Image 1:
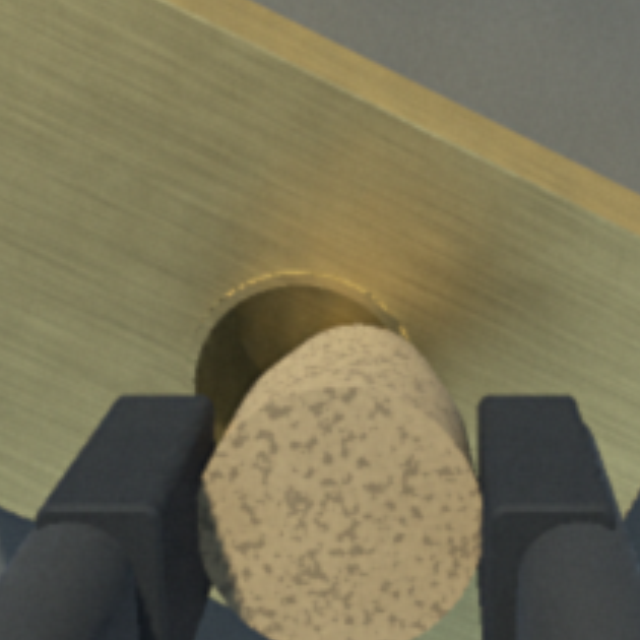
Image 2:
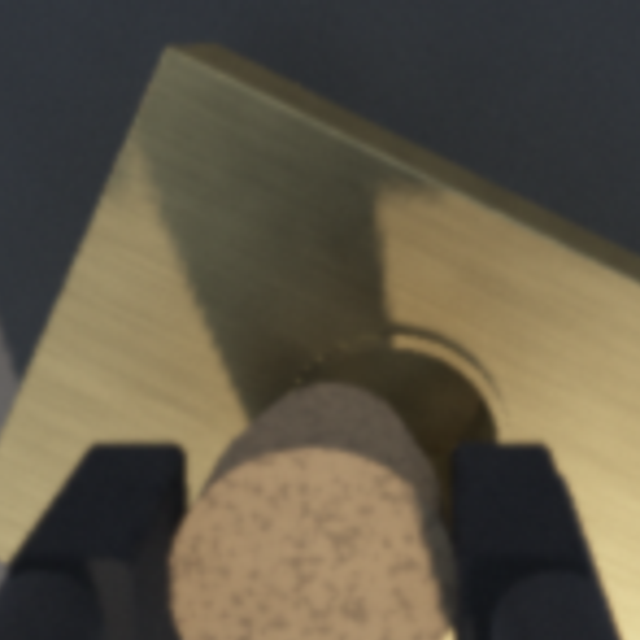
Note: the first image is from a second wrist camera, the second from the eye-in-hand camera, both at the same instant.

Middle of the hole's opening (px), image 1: (301, 389)
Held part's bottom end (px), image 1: (358, 404)
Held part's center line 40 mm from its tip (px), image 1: (341, 516)
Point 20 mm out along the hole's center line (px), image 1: (287, 438)
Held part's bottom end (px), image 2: (331, 463)
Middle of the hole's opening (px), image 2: (392, 452)
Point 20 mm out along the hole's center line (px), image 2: (392, 497)
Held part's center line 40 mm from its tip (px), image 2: (314, 578)
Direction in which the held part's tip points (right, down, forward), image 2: [0.00, -0.30, 0.95]
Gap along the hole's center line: 6 mm
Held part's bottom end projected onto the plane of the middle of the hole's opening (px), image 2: (333, 450)
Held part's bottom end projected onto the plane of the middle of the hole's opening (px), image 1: (360, 391)
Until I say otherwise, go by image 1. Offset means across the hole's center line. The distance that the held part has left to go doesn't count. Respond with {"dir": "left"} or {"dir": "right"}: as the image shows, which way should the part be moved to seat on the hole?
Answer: {"dir": "left"}
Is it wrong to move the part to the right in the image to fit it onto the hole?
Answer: Yes
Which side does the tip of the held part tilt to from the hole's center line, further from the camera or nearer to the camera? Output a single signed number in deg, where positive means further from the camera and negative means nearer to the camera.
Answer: 1
